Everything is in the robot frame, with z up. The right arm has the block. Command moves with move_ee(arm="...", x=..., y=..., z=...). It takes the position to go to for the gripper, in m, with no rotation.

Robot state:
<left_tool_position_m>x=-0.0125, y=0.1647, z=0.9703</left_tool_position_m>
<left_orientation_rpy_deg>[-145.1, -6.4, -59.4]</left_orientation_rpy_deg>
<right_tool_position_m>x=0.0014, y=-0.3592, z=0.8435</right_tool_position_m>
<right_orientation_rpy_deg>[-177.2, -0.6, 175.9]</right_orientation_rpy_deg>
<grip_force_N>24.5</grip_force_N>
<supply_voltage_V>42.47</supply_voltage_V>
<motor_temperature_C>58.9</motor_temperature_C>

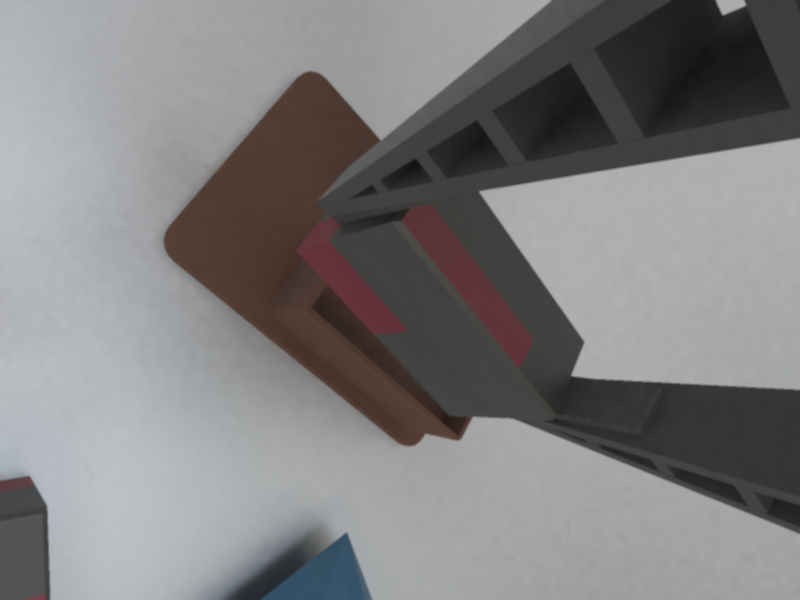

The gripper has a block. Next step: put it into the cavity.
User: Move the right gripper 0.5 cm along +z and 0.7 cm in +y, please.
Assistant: move_ee(arm="right", x=0.0014, y=-0.3522, z=0.8485)

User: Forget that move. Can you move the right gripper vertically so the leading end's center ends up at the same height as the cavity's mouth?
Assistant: move_ee(arm="right", x=0.0014, y=-0.3592, z=0.8197)
